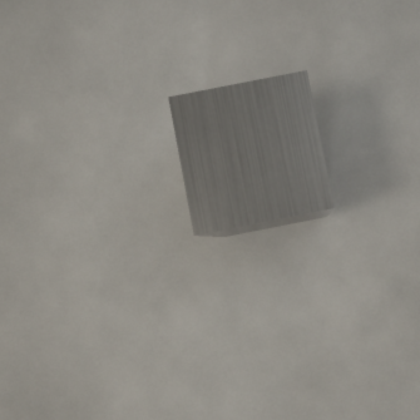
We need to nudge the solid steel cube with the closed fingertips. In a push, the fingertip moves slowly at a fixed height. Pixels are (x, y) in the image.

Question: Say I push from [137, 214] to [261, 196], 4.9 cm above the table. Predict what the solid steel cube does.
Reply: It slides, and turns counterclockwise by about 45° (seen from above).
